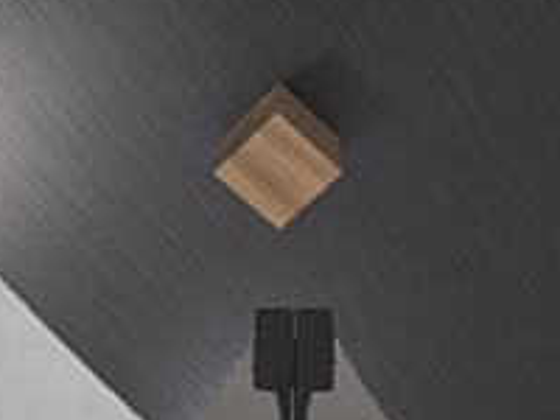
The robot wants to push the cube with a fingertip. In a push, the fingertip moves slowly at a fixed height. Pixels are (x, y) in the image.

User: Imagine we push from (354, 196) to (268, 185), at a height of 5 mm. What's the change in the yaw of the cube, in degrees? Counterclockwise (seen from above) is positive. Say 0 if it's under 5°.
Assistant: -37
